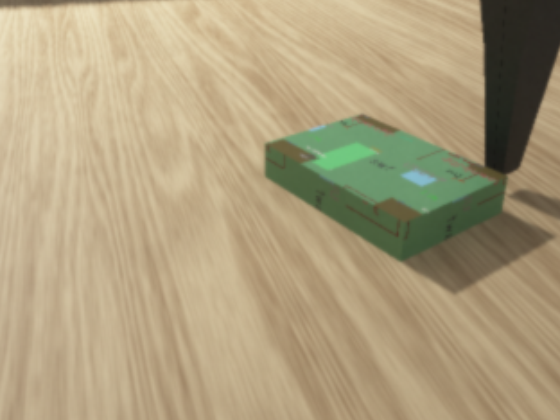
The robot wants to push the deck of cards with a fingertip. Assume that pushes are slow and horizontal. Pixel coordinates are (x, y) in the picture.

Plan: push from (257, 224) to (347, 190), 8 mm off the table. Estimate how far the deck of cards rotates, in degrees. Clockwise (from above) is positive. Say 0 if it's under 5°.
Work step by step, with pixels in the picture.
In the picture, it goes mostly right.
The center of mass is at (378, 176).
The push's line passes through the center of mass.
Pushing right, through the center of mass, slides it with almost no turn.
Answer: 0
